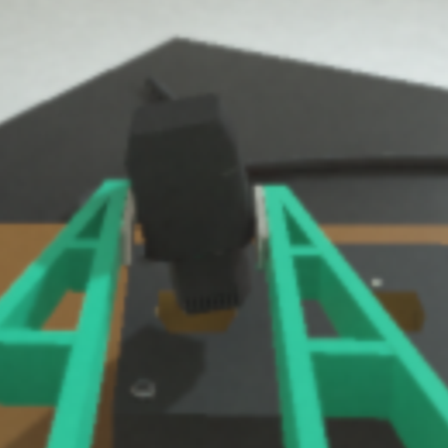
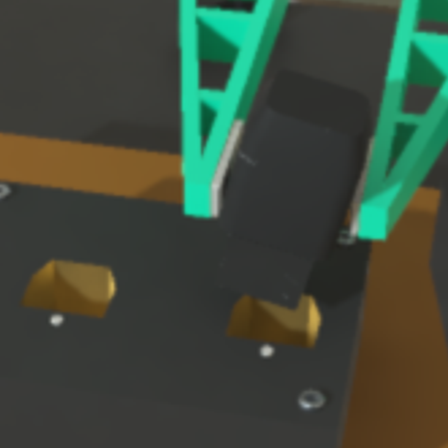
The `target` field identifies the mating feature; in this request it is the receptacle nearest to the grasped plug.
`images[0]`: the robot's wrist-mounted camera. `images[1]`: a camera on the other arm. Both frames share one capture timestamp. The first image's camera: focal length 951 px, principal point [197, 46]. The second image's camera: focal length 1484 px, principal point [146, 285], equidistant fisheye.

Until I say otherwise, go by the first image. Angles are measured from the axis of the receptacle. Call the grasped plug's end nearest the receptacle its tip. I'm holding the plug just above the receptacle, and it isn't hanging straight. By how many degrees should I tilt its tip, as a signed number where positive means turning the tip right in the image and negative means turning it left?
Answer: -12°
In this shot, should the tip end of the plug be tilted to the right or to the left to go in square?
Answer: It should be tilted to the left.
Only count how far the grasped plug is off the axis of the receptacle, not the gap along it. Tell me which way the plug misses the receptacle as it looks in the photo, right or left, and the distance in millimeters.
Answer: Right, 3.5 millimeters
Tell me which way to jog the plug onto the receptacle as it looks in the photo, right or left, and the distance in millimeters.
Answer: Left, 3.5 millimeters
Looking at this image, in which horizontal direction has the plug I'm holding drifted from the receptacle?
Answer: To the right.
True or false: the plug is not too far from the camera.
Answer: True
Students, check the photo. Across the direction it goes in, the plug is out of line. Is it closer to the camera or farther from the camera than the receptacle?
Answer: Closer
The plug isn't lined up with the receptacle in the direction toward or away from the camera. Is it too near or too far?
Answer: Too near
